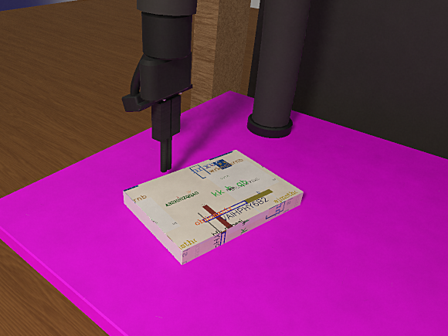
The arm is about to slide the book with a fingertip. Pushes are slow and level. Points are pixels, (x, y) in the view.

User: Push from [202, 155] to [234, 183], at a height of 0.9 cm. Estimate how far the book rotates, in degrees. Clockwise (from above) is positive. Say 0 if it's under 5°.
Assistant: 21
